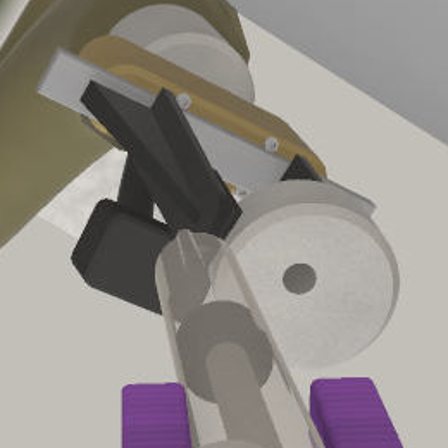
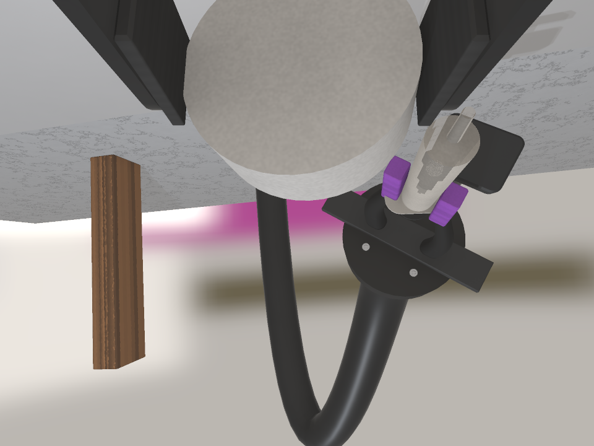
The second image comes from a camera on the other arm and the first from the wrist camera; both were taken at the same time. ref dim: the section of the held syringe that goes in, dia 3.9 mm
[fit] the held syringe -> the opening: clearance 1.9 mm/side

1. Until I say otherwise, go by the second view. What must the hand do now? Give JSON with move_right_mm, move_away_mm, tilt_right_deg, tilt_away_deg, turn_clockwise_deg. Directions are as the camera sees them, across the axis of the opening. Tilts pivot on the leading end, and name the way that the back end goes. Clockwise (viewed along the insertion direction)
{"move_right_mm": -31.2, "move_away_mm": -7.2, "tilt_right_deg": 2, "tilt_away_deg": -4, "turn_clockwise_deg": 0}

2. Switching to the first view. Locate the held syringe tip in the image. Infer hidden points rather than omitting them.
(184, 236)

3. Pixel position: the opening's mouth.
(299, 278)

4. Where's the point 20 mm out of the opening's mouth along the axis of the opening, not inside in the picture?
(318, 322)

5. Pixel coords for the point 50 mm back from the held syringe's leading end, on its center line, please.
(223, 351)

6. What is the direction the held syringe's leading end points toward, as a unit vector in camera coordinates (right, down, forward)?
[-0.06, -0.22, 0.97]

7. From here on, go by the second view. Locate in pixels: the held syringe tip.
(468, 112)

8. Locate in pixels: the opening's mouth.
(328, 98)

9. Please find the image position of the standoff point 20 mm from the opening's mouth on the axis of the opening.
(336, 137)

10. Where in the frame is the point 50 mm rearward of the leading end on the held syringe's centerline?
(433, 170)

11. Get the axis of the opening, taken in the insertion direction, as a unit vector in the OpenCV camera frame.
[-0.18, -0.22, -0.96]

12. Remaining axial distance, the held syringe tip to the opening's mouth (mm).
14.8 mm

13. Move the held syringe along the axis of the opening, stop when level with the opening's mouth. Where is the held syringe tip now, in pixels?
(486, 77)

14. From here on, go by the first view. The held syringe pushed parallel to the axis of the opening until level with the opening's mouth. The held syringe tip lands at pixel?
(179, 209)

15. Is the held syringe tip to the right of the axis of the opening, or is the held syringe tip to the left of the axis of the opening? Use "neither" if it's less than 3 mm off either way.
left

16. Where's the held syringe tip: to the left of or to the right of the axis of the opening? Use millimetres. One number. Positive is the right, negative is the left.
-20.7

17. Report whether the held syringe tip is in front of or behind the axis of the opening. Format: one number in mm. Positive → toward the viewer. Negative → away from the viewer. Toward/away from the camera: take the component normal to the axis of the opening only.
24.4

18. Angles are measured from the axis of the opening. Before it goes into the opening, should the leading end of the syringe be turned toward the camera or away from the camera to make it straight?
toward

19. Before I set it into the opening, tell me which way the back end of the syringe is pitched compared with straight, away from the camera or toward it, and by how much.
Toward the camera by 2°
